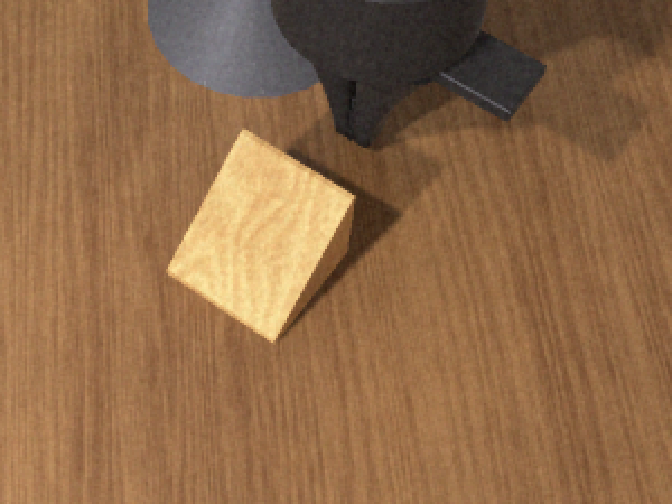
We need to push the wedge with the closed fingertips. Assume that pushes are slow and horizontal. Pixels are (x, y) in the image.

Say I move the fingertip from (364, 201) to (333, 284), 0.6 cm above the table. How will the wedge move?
It slides, and turns clockwise by about 45° (seen from above).

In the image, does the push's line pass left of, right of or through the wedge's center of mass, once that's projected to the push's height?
Right of it

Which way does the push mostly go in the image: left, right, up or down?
down
